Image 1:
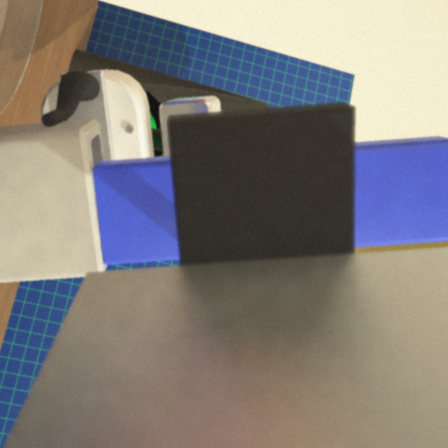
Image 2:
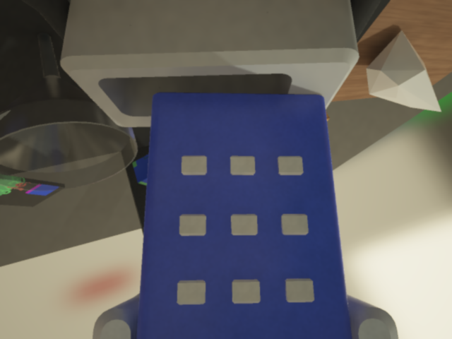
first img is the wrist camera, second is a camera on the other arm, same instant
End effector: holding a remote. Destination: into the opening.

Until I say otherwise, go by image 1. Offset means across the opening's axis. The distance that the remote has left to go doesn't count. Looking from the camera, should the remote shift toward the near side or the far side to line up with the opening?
Far side
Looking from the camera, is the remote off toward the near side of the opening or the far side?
Near side
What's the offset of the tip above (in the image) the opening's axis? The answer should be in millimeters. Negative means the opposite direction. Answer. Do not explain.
-10.4
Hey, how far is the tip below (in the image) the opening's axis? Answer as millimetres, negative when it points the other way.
10.4
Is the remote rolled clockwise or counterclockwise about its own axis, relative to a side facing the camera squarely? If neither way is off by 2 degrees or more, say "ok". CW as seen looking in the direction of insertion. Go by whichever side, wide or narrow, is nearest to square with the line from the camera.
Counterclockwise
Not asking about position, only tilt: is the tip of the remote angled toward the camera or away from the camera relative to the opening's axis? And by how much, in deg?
0 degrees
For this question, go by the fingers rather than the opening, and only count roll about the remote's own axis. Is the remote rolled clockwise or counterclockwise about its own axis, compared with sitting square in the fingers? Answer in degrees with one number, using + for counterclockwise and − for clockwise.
-4
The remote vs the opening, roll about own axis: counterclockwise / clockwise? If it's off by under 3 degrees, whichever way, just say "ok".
Clockwise
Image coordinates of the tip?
[102, 212]
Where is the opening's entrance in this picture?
[101, 186]
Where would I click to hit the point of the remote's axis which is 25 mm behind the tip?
[164, 207]
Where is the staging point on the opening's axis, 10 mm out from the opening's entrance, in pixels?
[126, 184]
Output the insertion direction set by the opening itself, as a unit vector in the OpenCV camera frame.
[-1.00, 0.07, 0.02]
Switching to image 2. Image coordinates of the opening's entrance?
[198, 97]
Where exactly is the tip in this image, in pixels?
[237, 109]
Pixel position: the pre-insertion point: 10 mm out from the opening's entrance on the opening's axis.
[197, 138]
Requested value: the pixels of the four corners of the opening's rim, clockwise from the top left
[92, 78], [294, 72], [281, 113], [124, 116]
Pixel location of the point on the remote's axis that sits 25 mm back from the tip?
[239, 209]
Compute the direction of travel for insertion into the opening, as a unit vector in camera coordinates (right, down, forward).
[-0.01, -0.96, 0.27]
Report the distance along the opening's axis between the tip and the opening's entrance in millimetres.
0.1 mm
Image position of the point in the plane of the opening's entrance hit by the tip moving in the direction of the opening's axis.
[237, 109]
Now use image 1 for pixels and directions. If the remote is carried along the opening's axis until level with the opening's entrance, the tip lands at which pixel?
[101, 212]
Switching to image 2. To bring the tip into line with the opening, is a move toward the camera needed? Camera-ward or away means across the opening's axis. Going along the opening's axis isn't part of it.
Yes
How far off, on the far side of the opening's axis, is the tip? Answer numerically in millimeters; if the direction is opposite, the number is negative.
5.4
